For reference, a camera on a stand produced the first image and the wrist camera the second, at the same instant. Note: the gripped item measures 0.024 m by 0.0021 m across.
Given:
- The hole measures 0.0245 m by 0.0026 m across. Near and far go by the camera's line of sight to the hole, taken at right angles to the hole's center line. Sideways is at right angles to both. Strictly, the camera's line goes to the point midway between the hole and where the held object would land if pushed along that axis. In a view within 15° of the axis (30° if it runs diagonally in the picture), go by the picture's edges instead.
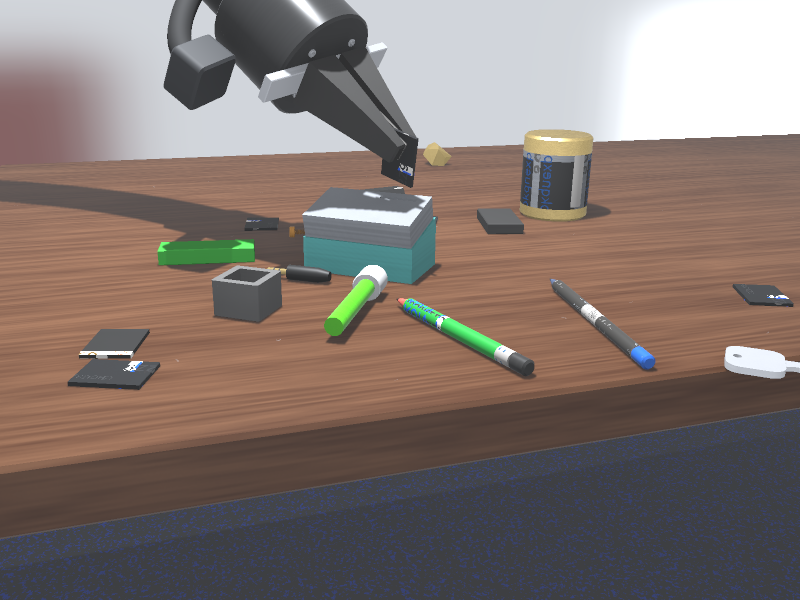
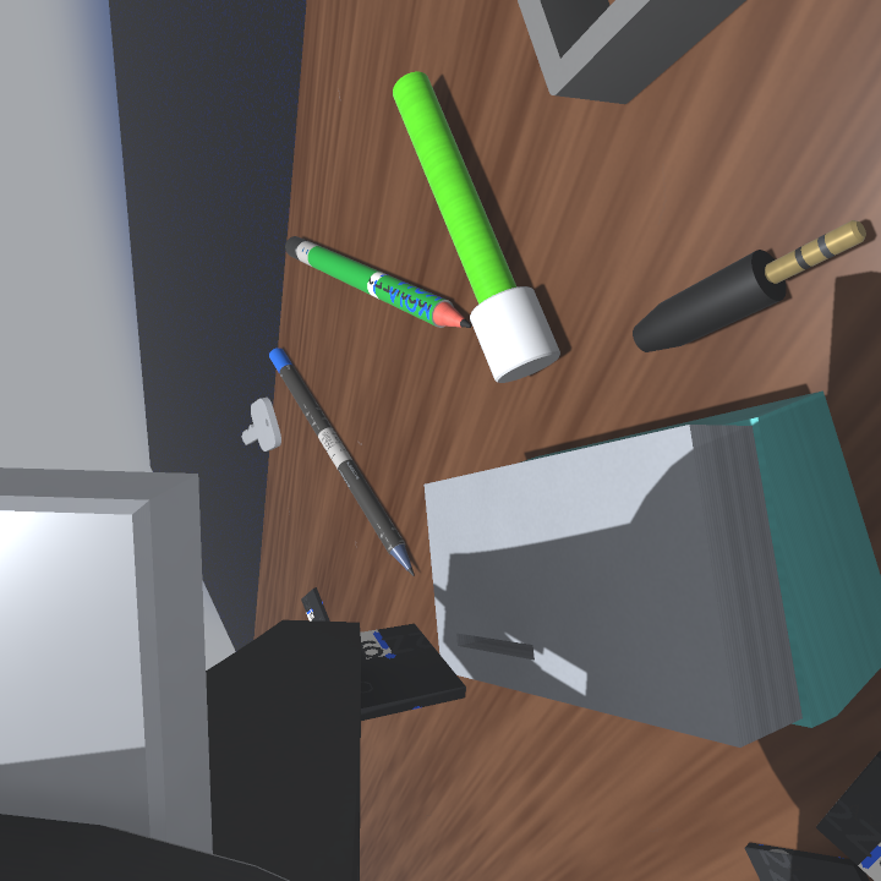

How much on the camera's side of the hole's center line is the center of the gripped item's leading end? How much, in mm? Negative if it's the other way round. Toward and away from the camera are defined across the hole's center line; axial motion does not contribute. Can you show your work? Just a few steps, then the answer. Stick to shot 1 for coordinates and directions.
Shot 1: leading end at [396, 180], hole at [398, 198]
Shot 2: leading end at [438, 656], hole at [492, 645]
Let g be the gap along the axis, d the offset away from shot 1's camera, and s the offset to the right in shot 1
s ≈ 0.0 mm
In shot 1 it looks 11.1 mm out along the axis: 0.91 g + 0.42 d = 11.1
In shot 2 it looks -0.1 mm across the axis (down is positive): 0.98 d + 0.17 s = -0.1
Solving: g = 12.2 mm, d = -0.1 mm
Answer: 0.1
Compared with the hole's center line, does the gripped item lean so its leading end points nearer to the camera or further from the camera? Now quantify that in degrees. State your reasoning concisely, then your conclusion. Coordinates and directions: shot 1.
If it were straight, the gripped item would be seen about 66° from end-on
It's seen about 63° from end-on
Its back end leans 66 - 63 = 3° nearer to the camera, so its leading end points further from the camera
Answer: 3° further
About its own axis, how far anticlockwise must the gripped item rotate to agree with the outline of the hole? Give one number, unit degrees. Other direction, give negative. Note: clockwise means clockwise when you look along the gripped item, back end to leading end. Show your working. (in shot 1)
Across its leading end, its midline runs from [382, 173] to [411, 187]
Matched to the hole, that would run from [378, 175] to [415, 185]
So it's rolled about 19° clockwise
Answer: 19
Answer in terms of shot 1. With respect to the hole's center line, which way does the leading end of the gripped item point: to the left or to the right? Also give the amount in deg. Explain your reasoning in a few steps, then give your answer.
Leading end at [396, 180]
30 mm back along its center line: [401, 134]
If it were straight, that would be at [393, 133]
The difference has a component of 8.3 px to the right
At about 1.69 px/mm, that's 8.3 / 1.69 = 4.9 mm
Its back end leans asin(4.9 / 30) = 9° that way, so its leading end points to the left
Answer: 9° left
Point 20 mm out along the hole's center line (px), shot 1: [395, 168]
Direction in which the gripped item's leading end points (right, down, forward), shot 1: [-0.10, 0.80, 0.59]
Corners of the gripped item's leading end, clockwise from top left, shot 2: [415, 623], [466, 686], [466, 697], [415, 633]
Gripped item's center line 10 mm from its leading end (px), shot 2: [386, 666]
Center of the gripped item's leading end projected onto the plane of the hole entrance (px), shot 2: [491, 644]
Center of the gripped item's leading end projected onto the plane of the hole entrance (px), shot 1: [398, 198]
